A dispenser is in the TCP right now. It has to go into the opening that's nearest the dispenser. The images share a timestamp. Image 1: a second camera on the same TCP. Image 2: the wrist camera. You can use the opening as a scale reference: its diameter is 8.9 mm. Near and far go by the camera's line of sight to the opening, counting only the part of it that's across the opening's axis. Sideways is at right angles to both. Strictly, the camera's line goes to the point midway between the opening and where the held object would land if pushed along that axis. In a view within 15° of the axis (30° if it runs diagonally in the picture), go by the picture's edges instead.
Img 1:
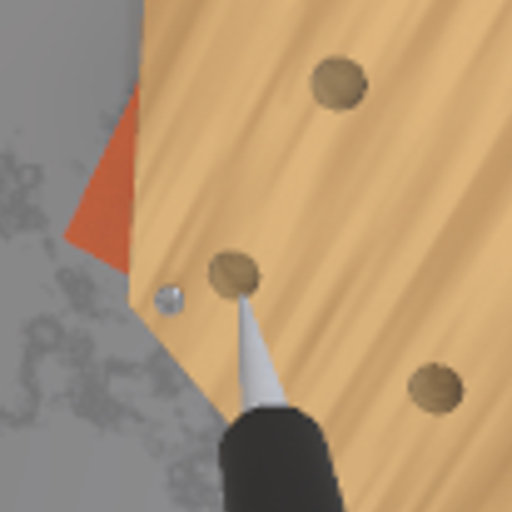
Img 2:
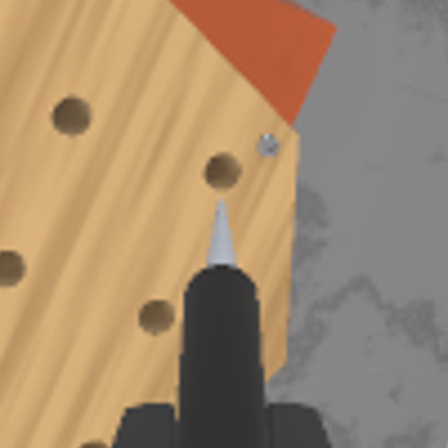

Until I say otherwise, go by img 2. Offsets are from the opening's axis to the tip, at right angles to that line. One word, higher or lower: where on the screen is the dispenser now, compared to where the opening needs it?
lower
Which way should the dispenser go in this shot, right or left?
It should go right.
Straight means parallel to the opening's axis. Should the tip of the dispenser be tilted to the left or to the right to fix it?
The tip should be tilted to the left.
